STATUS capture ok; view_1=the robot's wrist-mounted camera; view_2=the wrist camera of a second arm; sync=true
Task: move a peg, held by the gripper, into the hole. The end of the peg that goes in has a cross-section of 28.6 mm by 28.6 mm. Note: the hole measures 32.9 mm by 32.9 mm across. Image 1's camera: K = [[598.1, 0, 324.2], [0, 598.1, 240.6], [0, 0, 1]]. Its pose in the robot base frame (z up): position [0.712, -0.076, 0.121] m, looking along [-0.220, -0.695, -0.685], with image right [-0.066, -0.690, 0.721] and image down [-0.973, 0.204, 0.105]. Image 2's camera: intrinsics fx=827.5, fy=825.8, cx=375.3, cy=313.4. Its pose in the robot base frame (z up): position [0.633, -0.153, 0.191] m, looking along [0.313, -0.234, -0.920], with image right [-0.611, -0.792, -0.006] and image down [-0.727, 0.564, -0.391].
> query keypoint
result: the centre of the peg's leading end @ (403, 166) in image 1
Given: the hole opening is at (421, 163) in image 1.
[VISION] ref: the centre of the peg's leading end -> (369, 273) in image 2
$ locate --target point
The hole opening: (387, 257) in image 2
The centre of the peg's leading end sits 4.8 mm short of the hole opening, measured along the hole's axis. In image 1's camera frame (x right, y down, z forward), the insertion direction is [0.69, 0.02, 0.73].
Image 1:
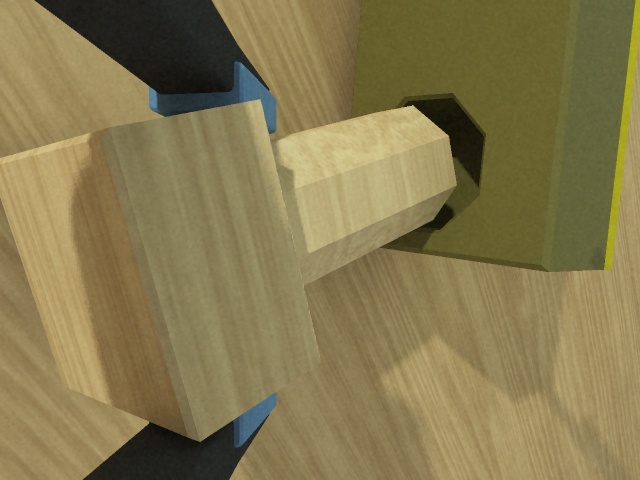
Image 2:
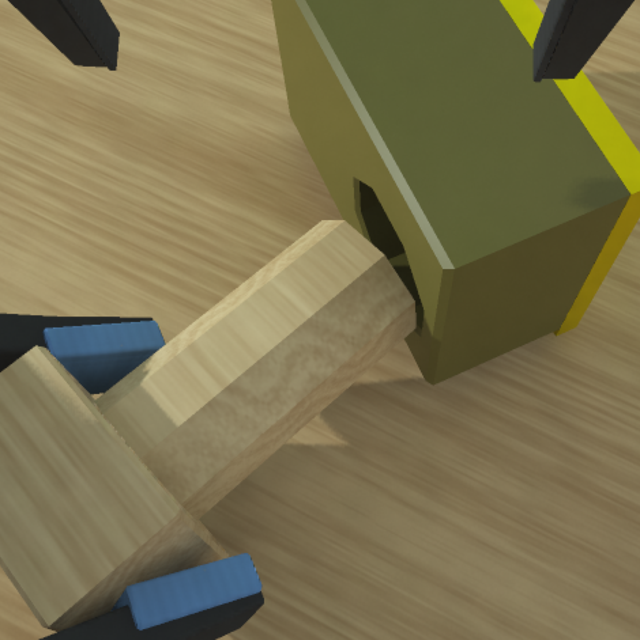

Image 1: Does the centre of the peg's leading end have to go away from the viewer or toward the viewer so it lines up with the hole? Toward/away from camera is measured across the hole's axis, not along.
Toward
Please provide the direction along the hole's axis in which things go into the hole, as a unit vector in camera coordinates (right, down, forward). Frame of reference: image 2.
[0.91, -0.39, 0.16]
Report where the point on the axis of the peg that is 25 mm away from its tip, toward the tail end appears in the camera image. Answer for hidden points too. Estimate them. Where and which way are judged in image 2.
(281, 347)
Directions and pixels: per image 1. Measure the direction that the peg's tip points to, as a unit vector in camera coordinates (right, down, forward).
[0.67, -0.30, 0.68]
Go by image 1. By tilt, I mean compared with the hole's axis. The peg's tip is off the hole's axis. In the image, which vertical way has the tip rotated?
Up
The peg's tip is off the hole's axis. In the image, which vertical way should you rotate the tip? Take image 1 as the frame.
Down
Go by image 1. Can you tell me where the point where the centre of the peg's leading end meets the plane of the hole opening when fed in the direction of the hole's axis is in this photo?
(414, 168)
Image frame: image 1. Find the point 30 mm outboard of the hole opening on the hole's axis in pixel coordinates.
(343, 148)
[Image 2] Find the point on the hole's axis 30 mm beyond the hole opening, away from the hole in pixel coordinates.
(257, 310)
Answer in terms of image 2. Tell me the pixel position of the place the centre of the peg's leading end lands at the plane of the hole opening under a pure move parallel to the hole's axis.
(389, 265)
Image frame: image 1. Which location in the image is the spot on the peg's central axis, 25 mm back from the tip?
(339, 190)
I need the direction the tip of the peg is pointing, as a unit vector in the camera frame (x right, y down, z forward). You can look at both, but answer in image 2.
[0.73, -0.63, 0.28]
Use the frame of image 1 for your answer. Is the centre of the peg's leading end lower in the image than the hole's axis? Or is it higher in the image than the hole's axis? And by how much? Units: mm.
1.4 mm lower
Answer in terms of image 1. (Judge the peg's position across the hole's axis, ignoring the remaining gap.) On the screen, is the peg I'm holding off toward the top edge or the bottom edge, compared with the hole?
bottom
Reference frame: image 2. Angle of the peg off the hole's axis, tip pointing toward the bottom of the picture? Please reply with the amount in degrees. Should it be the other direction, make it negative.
-16
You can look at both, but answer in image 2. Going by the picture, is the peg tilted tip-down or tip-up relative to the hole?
tip-up
